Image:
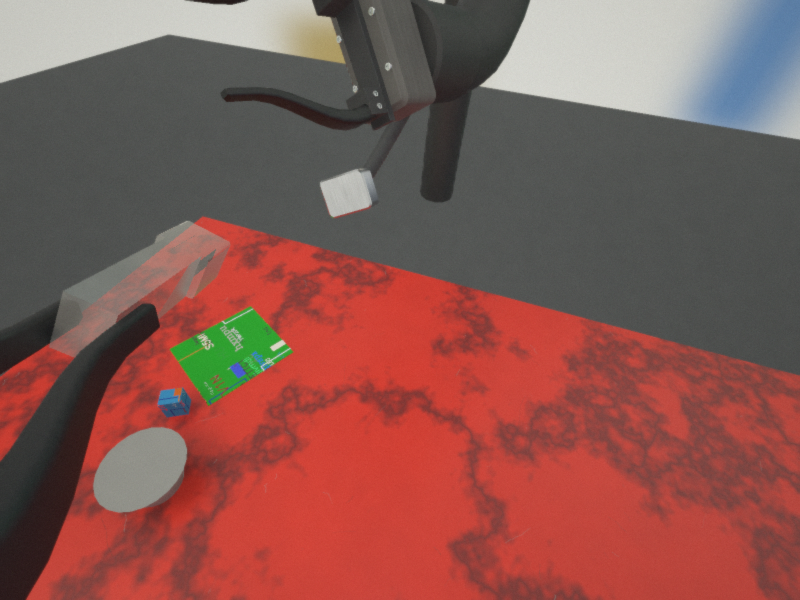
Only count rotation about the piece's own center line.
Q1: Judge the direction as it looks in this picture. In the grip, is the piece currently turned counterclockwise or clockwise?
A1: Clockwise
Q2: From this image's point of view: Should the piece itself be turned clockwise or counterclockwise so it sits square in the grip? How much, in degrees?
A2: Counterclockwise, 28 degrees
